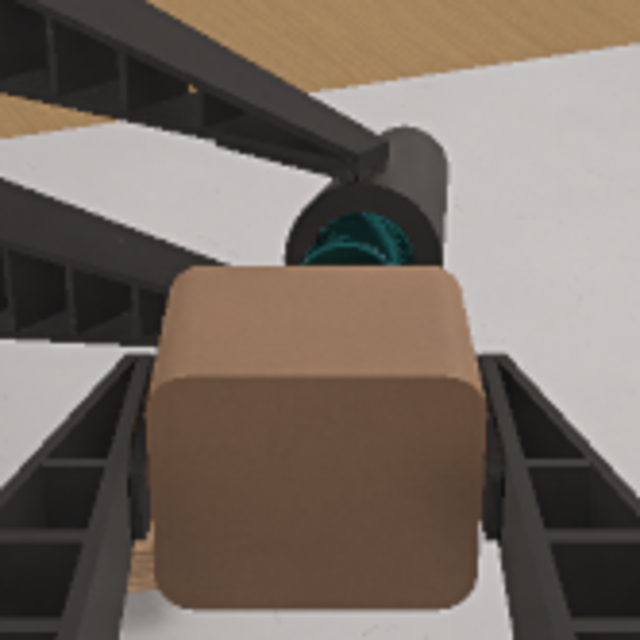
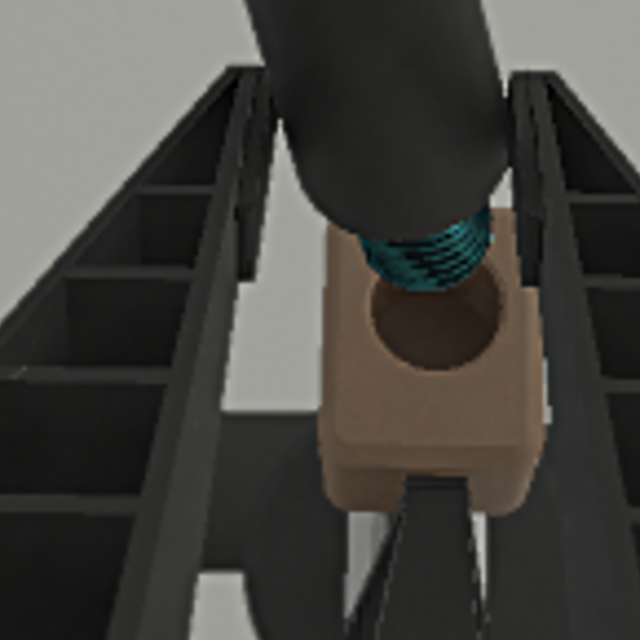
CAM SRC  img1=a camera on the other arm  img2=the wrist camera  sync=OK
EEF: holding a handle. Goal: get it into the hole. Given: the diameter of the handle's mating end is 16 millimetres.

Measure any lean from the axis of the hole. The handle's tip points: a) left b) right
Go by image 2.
b
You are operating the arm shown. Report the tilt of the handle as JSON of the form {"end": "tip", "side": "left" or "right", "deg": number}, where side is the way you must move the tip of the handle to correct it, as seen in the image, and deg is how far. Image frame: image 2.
{"end": "tip", "side": "left", "deg": 9.5}
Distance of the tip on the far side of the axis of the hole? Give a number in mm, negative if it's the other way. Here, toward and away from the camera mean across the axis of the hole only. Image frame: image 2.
1.1
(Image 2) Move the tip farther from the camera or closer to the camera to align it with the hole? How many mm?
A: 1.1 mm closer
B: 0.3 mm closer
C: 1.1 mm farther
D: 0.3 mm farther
A
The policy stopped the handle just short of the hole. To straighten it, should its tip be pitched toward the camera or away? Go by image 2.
Its tip should be pitched away from the camera.
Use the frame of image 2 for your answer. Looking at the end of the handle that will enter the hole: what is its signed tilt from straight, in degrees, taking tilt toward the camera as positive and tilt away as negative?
7.1°
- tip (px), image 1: (346, 297)
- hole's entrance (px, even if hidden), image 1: (340, 361)
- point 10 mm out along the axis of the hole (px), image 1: (339, 327)
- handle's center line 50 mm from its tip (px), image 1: (381, 221)
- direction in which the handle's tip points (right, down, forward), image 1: [-0.13, 0.30, -0.95]
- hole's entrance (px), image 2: (436, 304)
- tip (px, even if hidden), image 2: (427, 233)
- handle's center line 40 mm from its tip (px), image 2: (375, 44)
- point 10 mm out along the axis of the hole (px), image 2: (439, 280)
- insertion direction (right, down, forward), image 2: [-0.01, 0.43, 0.90]
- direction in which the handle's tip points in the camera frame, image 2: [0.14, 0.55, 0.83]
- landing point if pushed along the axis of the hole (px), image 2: (423, 295)
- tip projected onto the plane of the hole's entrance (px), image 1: (349, 374)
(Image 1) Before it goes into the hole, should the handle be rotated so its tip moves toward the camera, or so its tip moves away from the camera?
It should be rotated so its tip moves away from the camera.
